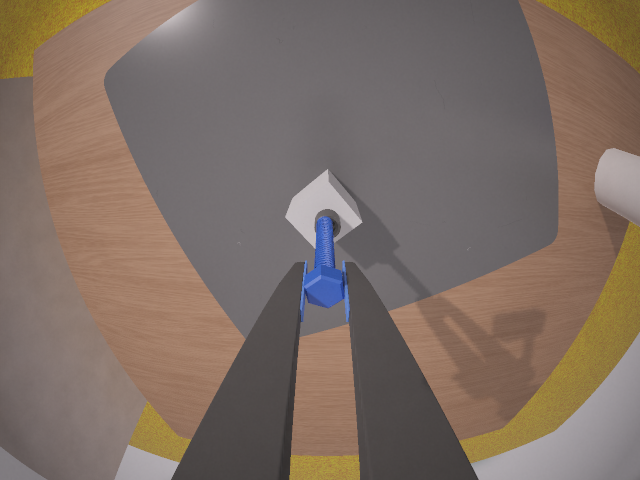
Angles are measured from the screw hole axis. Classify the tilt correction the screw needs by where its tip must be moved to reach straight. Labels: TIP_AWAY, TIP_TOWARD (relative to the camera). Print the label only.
TIP_AWAY
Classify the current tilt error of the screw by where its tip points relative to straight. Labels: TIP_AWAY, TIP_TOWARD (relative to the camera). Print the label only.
TIP_TOWARD
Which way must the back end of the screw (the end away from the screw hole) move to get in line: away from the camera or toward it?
Toward it
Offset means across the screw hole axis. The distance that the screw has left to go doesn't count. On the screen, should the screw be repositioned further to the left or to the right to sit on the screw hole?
It should be repositioned further to the right.
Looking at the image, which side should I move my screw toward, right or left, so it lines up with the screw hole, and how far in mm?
Right, 2 mm
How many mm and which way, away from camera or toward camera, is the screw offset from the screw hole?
5 mm toward the camera.
